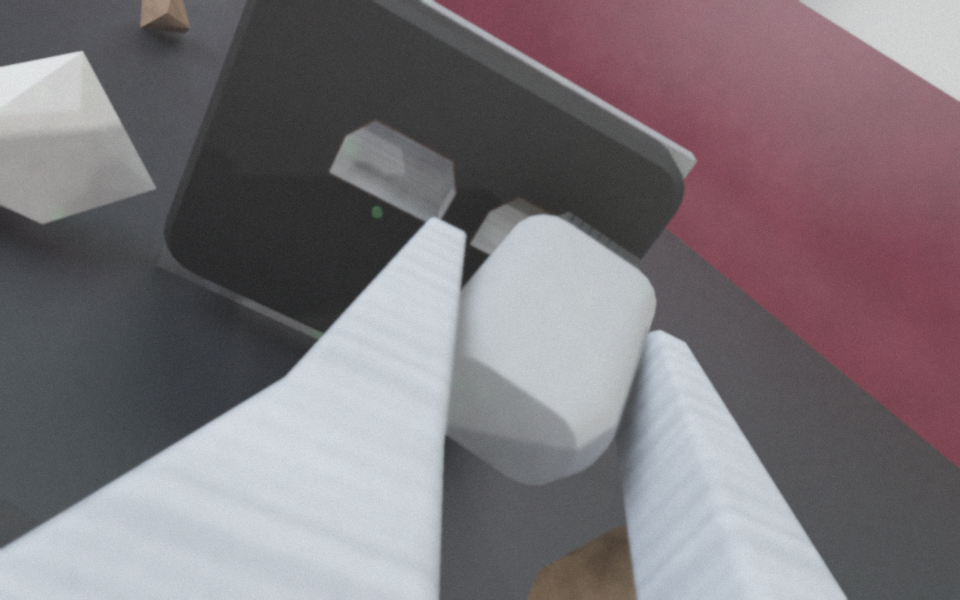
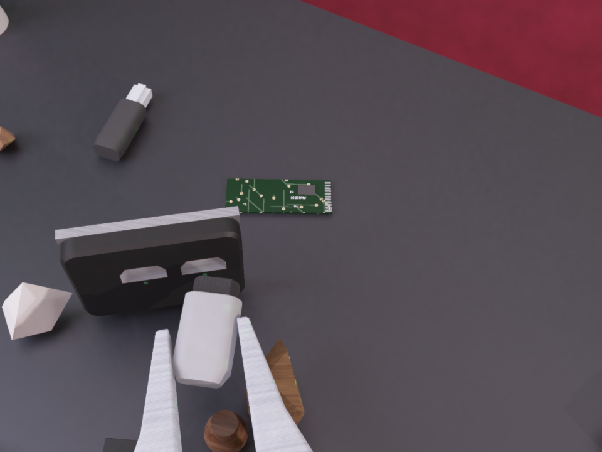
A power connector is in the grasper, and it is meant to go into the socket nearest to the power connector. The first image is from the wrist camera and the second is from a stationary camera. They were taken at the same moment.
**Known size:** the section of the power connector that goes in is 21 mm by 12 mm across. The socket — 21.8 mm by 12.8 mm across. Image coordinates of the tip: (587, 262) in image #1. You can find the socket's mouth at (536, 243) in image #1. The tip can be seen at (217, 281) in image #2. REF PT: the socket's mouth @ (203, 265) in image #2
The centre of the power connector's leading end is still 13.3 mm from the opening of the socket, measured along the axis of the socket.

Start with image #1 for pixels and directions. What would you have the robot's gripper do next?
Swing the power connector's rear end 17 degrees right and 6 degrees away from the camera, pivoting on its tip. Shift the power connector 9 mm left and 2 mm away from the camera. Then push it straight in.
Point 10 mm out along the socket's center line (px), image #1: (538, 268)
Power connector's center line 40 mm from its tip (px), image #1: (518, 384)
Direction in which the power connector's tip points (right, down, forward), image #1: [0.34, -0.44, 0.83]
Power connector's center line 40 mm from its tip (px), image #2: (202, 364)
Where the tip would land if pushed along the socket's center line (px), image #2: (213, 257)
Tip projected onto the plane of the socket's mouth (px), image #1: (581, 229)
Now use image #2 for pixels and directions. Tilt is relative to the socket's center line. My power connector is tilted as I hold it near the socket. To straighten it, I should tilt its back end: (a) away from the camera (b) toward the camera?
b
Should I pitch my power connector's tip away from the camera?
Yes.
